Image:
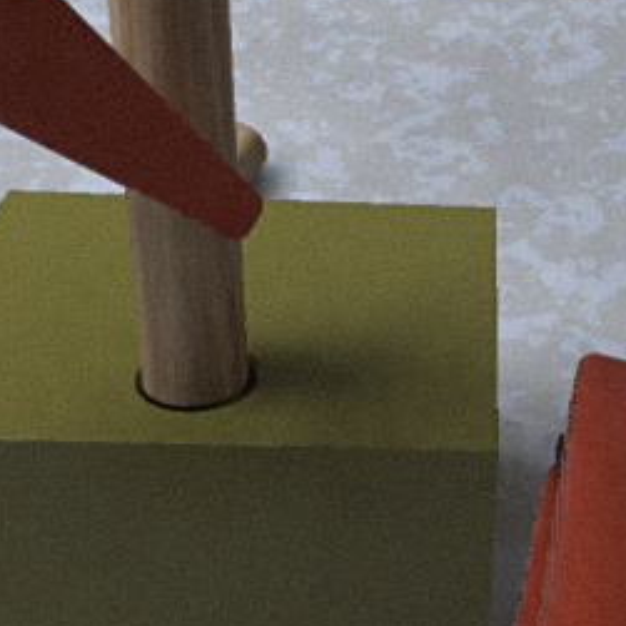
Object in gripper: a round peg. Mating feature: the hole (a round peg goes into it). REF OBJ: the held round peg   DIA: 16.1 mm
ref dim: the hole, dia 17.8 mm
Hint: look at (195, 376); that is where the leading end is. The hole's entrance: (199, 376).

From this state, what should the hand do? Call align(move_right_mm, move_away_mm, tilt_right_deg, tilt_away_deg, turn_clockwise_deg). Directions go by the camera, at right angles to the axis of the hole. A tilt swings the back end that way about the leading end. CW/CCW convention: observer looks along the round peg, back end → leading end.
align(0.5, 0.2, 0, 0, 0)
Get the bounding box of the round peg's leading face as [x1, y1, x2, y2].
[142, 348, 248, 405]
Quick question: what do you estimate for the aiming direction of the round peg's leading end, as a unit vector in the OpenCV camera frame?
[-0.06, 0.90, 0.43]
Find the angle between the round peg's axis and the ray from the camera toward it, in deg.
57 deg
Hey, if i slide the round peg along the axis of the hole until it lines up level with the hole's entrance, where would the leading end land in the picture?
(195, 377)
